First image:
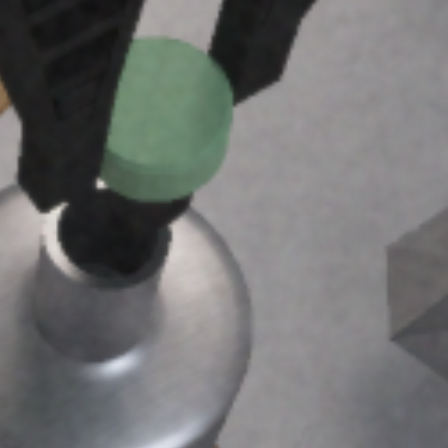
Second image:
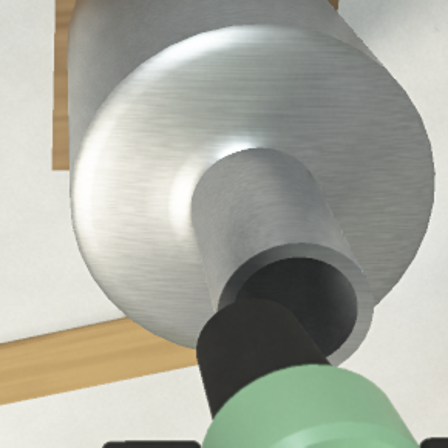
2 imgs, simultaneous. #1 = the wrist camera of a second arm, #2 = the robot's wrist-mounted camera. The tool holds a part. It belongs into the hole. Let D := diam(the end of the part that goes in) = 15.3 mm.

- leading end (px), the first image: (149, 188)
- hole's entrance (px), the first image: (107, 231)
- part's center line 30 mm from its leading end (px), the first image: (155, 102)
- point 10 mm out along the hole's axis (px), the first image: (113, 203)
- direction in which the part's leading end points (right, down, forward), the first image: [0.04, 0.43, 0.90]
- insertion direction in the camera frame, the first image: [-0.04, 0.48, 0.88]
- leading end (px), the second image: (249, 346)
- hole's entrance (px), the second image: (295, 312)
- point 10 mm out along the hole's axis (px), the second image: (311, 357)
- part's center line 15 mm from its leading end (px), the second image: (286, 423)
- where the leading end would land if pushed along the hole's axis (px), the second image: (240, 313)
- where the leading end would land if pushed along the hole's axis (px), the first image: (144, 210)
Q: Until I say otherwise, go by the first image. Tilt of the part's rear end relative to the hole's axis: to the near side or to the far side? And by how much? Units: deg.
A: near side, 4 deg
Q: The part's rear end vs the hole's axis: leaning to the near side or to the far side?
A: near side
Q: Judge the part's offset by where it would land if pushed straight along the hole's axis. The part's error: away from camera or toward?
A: Away from the camera.
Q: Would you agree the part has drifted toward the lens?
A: No
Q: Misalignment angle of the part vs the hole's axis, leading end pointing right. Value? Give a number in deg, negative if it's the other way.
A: 4
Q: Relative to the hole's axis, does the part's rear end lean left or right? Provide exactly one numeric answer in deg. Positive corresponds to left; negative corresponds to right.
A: 4
